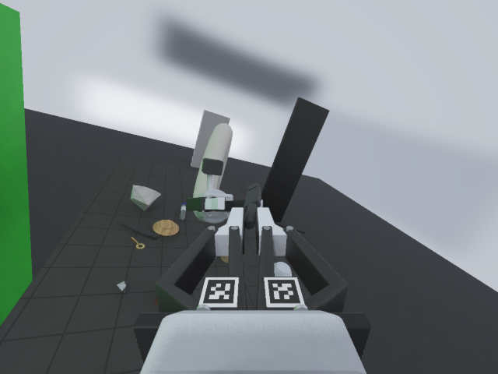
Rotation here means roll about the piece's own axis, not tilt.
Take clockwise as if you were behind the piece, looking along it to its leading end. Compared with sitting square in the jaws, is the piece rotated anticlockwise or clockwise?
Anticlockwise
